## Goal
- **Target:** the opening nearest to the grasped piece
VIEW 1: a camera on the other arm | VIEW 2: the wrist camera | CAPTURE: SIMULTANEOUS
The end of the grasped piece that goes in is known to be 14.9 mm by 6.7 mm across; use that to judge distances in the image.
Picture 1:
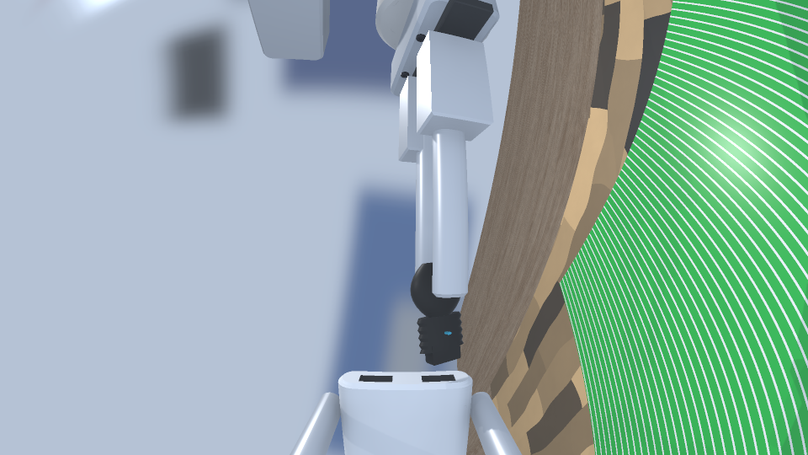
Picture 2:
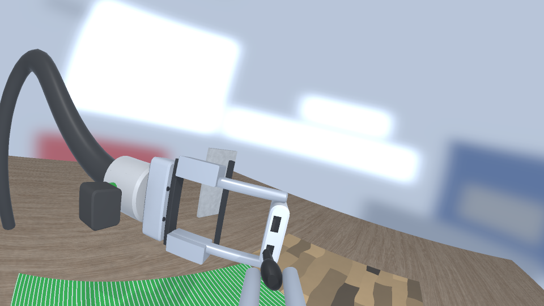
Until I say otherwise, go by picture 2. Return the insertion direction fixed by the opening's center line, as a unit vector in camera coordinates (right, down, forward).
[0.02, 0.08, 1.00]
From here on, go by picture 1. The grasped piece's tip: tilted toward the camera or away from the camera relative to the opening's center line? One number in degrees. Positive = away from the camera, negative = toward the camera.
-5
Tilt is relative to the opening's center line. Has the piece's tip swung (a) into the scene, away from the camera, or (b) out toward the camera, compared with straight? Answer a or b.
b
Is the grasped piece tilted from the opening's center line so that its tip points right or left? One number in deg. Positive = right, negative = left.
6
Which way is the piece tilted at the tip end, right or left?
Right
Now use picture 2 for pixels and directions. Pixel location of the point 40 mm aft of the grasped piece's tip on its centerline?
(272, 278)
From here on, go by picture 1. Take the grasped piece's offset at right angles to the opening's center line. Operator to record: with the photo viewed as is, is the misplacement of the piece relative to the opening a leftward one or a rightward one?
Rightward
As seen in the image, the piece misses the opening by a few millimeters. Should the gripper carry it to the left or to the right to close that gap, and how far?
To the left, 2 mm
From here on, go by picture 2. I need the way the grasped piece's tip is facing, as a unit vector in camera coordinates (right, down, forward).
[-0.09, 0.15, 0.98]
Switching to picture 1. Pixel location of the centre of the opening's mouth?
(438, 378)
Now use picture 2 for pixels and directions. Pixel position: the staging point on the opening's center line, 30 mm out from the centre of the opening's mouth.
(267, 267)
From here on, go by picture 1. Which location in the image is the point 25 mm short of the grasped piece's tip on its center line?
(438, 307)
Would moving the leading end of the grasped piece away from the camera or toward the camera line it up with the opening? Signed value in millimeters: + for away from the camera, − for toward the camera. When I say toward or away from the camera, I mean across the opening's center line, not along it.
0
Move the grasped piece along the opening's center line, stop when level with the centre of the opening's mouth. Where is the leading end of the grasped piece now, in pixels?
(443, 378)
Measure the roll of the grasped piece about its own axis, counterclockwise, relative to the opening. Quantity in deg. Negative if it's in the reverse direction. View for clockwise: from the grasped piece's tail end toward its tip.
27
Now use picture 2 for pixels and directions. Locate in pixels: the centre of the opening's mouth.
(269, 252)
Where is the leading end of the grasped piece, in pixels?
(268, 258)
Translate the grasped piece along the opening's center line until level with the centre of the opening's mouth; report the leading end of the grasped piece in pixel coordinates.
(268, 254)
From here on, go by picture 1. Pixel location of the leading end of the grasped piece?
(443, 360)
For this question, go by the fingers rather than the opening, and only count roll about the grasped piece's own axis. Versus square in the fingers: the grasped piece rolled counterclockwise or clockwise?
Counterclockwise
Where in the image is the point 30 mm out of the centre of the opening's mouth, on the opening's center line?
(439, 317)
